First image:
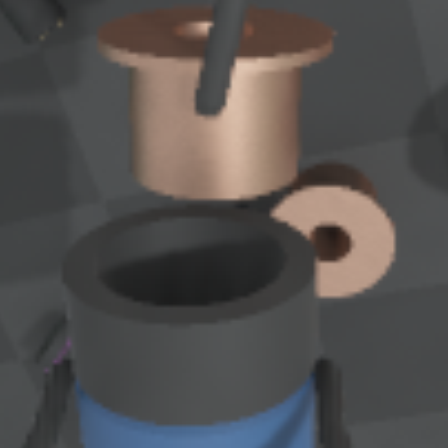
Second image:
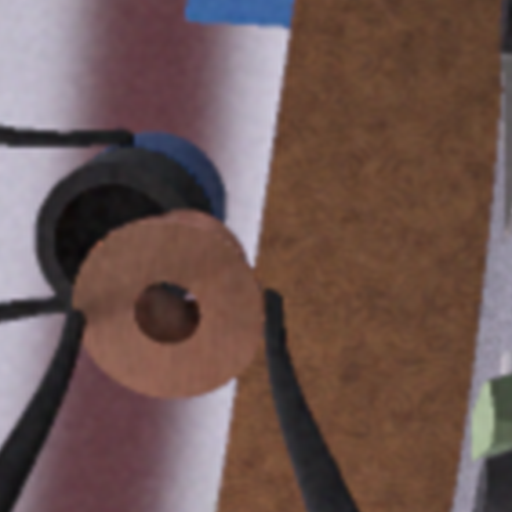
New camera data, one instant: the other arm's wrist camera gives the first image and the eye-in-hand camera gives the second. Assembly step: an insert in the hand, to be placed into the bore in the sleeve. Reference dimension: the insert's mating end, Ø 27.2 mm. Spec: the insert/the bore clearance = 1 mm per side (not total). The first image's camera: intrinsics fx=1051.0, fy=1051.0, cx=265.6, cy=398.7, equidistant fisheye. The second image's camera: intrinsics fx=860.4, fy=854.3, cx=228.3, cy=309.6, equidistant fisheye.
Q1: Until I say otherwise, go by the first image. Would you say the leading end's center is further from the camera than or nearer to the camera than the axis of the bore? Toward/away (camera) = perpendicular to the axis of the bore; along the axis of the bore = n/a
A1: further
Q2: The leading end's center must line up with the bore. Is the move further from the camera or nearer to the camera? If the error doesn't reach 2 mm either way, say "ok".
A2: nearer
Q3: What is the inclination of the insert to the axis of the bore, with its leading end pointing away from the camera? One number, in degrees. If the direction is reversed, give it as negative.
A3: -1.8
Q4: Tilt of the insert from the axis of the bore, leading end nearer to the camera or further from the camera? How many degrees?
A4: 1.8 degrees nearer
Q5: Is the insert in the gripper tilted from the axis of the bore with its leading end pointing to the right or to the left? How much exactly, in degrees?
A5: 1.5 degrees left
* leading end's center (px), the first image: (214, 168)
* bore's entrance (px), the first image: (189, 258)
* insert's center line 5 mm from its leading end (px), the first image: (214, 139)
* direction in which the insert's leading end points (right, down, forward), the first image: [-0.02, 0.83, 0.55]
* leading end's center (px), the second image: (186, 271)
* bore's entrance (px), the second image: (115, 246)
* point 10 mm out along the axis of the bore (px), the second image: (102, 260)
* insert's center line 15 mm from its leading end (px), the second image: (174, 297)
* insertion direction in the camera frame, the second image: [0.15, -0.36, 0.92]
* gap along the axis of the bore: 8 mm
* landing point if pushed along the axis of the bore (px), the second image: (193, 260)
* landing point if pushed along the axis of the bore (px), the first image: (215, 209)
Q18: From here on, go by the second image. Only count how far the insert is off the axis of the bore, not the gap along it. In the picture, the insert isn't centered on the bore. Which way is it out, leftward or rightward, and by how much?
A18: Rightward, 18 mm
